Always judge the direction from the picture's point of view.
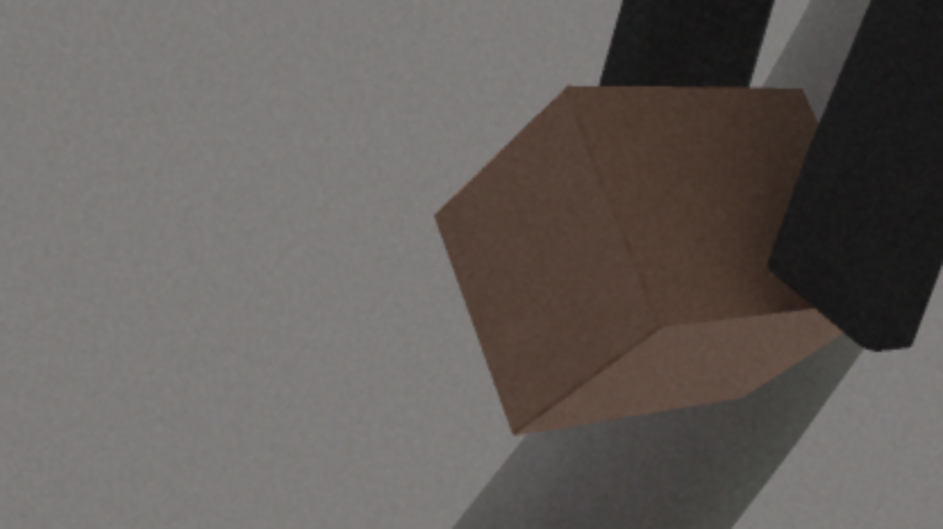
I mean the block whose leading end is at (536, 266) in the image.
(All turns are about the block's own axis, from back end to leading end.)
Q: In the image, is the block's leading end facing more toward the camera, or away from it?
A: toward

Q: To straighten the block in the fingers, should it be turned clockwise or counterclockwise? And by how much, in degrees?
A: clockwise, 19.8°
